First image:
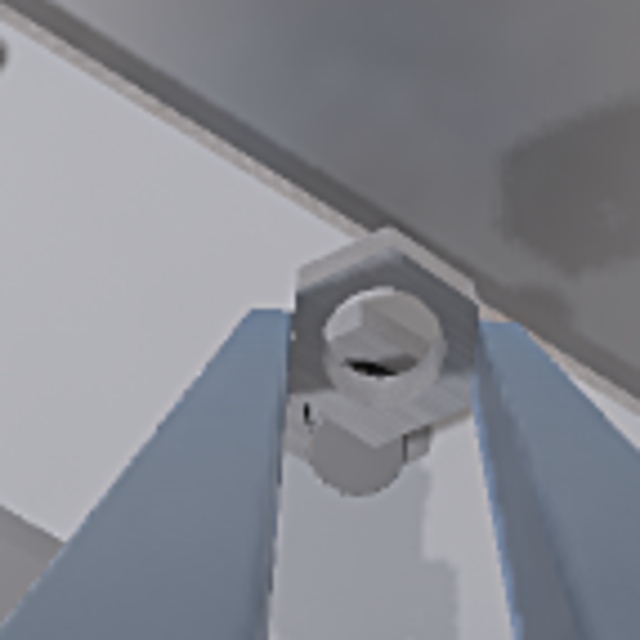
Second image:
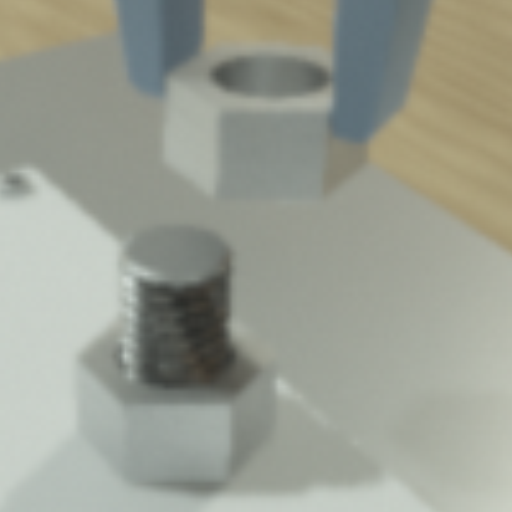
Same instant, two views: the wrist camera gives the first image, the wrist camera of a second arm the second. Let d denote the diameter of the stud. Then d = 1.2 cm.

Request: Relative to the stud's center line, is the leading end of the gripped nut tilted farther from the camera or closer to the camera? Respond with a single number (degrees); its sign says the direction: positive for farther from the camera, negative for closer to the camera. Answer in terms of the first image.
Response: 3.5
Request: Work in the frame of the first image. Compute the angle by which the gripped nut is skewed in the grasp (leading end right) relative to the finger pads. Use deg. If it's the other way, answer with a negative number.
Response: 0.5
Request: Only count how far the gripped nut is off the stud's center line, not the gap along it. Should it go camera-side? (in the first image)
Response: No.
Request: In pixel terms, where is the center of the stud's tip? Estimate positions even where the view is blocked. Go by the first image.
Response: (357, 452)
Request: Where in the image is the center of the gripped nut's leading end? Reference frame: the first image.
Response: (381, 321)
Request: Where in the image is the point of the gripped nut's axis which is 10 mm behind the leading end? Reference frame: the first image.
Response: (383, 348)
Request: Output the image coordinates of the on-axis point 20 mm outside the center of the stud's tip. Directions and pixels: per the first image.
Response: (359, 532)
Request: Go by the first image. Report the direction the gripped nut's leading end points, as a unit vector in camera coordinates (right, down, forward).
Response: [0.00, -0.24, 0.97]
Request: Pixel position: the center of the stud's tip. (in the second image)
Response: (175, 249)
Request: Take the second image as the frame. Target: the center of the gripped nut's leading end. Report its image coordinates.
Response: (265, 164)
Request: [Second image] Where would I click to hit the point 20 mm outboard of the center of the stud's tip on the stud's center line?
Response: (175, 71)
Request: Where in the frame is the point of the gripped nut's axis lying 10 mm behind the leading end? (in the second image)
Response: (270, 77)
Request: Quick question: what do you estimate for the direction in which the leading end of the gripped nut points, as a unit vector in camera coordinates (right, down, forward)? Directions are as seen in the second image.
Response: [0.01, 0.84, 0.55]
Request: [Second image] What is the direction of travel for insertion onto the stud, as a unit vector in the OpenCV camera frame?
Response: [0.04, 0.81, 0.59]
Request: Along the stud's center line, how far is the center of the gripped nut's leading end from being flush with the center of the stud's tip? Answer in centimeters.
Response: 0.26 cm
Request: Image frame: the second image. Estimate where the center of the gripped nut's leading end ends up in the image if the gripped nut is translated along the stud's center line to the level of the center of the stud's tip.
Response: (264, 185)
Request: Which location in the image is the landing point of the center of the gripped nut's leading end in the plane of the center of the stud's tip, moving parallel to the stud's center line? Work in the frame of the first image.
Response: (380, 314)
